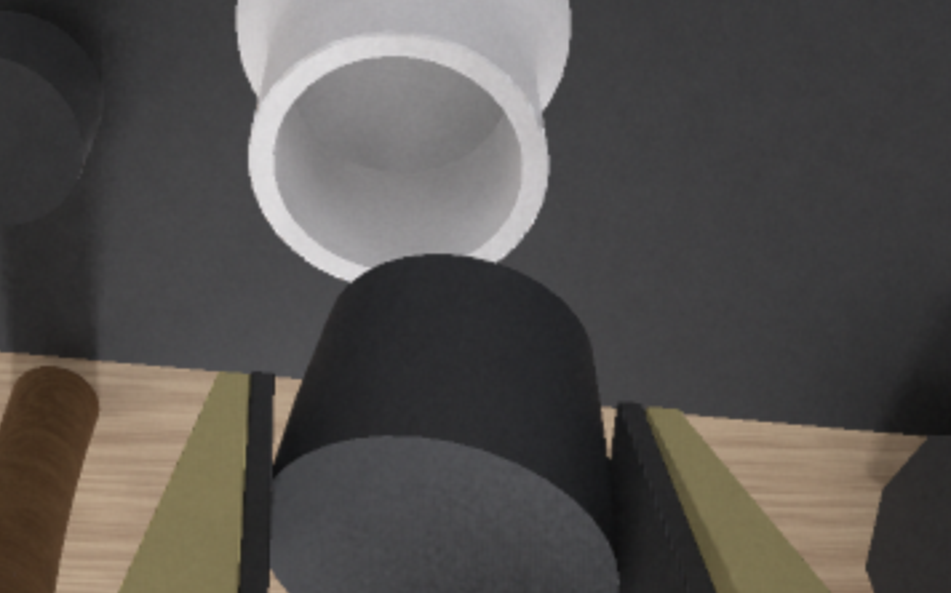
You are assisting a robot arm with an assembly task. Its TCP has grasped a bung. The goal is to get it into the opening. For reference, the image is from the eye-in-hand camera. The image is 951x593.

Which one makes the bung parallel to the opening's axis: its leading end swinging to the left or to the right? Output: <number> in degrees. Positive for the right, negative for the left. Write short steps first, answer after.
Leading end at (457, 352)
20 mm back along its center line: (437, 514)
If it were straight, that would be at (462, 489)
The difference has a component of 24.1 px to the left
At about 11.03 px/mm, that's 24.1 / 11.03 = 2.2 mm
Its back end leans asin(2.2 / 20) = 6° that way, so its leading end points to the right
Answer: -6
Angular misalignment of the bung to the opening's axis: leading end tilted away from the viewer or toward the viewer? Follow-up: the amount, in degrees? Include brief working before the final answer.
If it were straight, the bung would be seen about 37° from end-on
It's seen about 47° from end-on
Its back end leans 47 - 37 = 10° away from the viewer, so its leading end points toward the viewer
Answer: toward, 10°
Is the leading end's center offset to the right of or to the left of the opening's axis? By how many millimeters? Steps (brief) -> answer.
Leading end at (457, 352), opening at (396, 167)
Gap along the axis ≈ 35.7 mm
Pushed straight in, it lands at (451, 174)
Its miss has a component of 55.2 px to the right
Scale that way ≈ 8.04 px/mm
Offset = 55.2 / 8.04 = 6.9 mm
Answer: right, 6.9 mm
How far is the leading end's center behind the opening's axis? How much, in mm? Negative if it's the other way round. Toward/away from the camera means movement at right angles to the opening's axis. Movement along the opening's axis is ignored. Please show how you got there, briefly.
Leading end at (457, 352), opening at (396, 167)
Gap along the axis ≈ 35.7 mm
Pushed straight in, it lands at (451, 174)
Its miss has a component of 5.6 px away from the viewer
Scale that way ≈ 6.91 px/mm
Offset = 5.6 / 6.91 = 0.8 mm
Answer: 0.8
